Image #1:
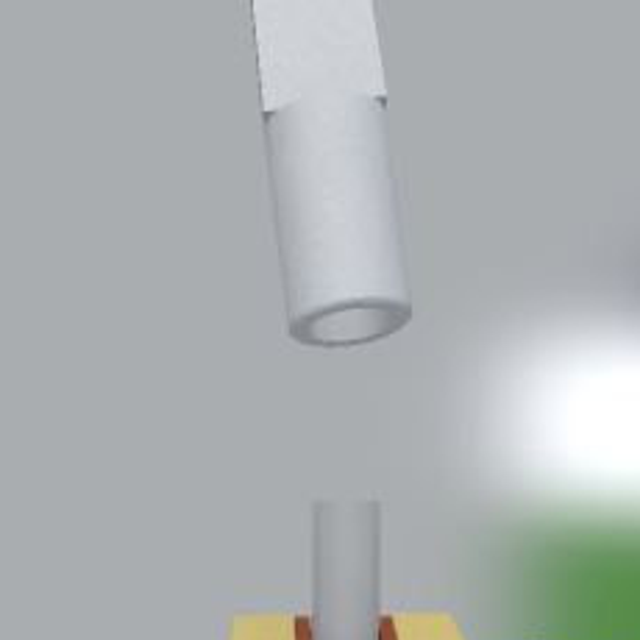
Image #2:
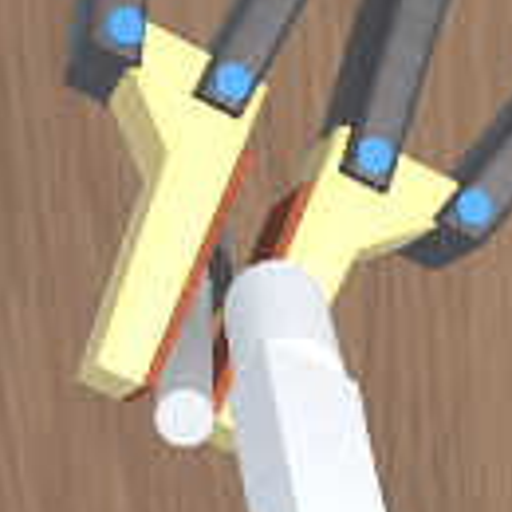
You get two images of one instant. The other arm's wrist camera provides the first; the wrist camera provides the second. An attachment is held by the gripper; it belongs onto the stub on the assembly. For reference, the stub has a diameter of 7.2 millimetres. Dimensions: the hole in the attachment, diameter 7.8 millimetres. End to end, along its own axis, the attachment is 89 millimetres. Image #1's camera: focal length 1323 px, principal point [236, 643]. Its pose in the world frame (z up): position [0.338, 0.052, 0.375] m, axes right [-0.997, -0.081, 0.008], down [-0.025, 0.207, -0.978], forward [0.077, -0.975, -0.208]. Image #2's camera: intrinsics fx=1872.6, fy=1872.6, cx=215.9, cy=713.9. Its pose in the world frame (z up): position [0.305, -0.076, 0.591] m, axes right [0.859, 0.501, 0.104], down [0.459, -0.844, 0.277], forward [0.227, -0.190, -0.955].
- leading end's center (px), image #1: [350, 325]
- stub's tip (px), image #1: [346, 503]
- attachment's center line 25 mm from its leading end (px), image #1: [317, 73]
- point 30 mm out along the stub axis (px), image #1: [348, 225]
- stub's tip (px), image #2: [184, 418]
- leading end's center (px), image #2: [274, 307]
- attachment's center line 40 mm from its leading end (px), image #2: [311, 487]
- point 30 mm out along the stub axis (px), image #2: [183, 506]
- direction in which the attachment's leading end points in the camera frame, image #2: [-0.06, -0.60, 0.80]
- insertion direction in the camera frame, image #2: [-0.01, -0.46, 0.89]
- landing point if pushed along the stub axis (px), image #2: [270, 275]
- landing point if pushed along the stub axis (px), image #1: [349, 478]
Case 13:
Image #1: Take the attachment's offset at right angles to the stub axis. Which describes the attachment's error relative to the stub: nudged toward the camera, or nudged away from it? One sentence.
It's nudged toward the camera.
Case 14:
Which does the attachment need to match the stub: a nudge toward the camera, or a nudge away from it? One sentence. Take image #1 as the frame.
It needs a nudge away from the camera.
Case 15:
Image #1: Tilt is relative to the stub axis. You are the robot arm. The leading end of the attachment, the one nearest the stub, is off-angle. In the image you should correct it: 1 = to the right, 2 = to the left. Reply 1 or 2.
2
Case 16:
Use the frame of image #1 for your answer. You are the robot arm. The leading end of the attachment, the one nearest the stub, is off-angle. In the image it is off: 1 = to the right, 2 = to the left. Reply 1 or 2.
1
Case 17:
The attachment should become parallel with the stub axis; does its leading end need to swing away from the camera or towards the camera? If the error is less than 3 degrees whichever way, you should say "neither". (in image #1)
away
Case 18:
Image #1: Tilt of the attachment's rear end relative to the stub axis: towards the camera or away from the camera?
away
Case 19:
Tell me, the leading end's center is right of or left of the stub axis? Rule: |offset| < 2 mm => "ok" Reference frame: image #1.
ok
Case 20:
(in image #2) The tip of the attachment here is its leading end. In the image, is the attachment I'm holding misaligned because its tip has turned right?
No
